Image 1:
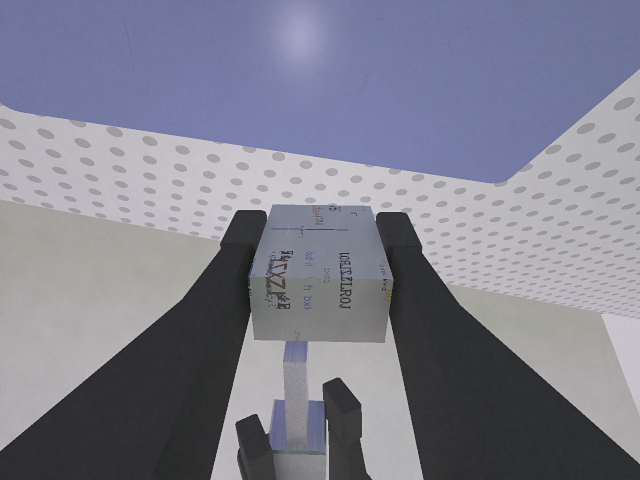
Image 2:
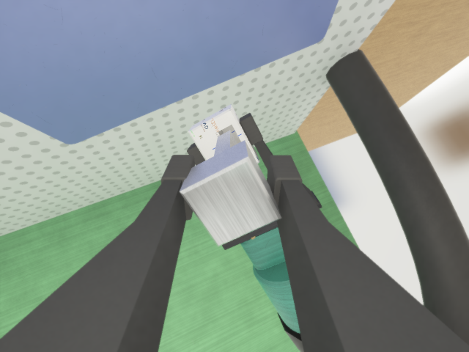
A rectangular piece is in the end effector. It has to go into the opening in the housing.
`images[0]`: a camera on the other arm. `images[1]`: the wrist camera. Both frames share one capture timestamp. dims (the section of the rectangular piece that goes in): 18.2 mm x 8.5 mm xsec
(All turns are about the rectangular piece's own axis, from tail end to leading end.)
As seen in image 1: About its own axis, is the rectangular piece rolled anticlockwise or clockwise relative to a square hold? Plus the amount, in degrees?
Clockwise, 29°
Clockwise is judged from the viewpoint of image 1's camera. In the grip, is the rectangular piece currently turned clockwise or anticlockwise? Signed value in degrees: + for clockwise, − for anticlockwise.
29
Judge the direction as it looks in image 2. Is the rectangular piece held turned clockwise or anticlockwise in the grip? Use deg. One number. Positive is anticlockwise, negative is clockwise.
29
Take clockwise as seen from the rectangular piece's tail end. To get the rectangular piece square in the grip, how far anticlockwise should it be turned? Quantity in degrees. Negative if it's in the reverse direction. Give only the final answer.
-29
